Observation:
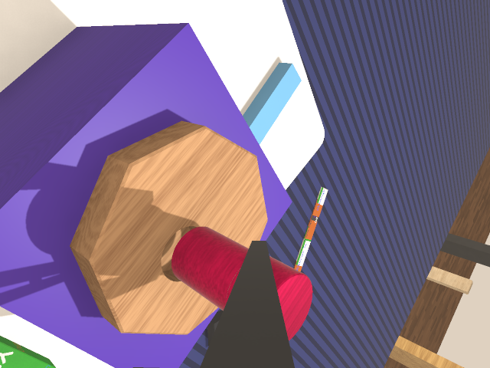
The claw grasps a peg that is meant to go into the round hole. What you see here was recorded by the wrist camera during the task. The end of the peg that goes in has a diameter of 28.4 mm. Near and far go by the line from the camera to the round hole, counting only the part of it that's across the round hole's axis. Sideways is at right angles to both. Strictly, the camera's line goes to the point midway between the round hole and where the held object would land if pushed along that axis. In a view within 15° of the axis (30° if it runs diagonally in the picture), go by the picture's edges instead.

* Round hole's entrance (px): (185,253)
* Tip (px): (195,254)
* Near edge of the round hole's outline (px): (166,243)
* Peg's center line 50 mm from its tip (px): (271,300)
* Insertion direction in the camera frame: [-0.72, -0.22, 0.66]
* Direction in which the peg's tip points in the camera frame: [-0.70, -0.25, 0.67]
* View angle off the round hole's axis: 45°
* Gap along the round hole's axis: 7.1 mm
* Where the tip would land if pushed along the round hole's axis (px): (186,249)

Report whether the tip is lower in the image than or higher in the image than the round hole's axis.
Higher

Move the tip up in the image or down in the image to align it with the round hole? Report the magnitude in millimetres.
Down, 2.3 mm

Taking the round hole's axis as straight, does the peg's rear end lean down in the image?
Yes

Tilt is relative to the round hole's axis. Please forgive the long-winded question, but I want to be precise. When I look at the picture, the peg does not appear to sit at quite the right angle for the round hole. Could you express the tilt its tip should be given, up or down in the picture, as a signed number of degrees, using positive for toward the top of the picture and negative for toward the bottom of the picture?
-2°

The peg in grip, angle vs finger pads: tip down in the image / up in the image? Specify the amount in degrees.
Up, 2°
